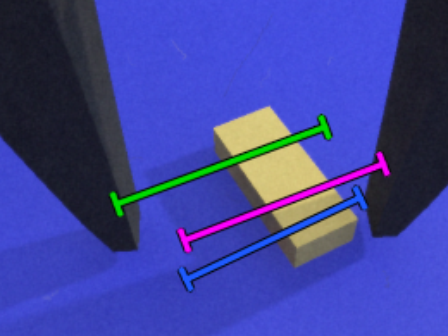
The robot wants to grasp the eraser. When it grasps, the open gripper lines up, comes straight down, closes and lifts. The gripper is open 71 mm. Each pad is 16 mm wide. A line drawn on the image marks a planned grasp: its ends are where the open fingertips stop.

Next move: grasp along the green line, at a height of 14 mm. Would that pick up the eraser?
No
